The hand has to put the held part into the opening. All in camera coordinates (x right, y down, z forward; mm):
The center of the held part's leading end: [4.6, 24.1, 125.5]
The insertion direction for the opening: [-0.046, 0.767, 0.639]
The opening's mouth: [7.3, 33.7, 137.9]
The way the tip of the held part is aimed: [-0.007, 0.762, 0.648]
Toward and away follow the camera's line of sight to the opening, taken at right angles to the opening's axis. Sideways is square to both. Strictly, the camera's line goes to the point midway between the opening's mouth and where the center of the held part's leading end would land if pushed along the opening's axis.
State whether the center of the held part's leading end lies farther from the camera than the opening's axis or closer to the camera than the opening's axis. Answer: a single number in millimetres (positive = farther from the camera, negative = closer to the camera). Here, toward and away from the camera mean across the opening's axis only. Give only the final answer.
-3.8
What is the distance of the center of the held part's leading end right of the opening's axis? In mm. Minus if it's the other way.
-3.0
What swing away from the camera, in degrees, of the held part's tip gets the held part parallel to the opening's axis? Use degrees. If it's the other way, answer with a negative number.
-1
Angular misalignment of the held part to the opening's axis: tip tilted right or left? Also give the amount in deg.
2° right
